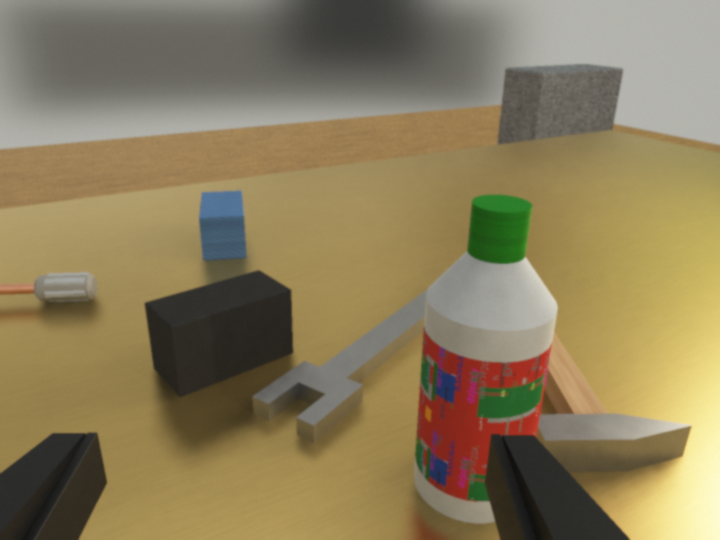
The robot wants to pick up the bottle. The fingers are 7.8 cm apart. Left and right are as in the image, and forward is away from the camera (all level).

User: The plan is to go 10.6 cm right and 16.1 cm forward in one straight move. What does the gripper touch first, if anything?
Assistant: Nothing
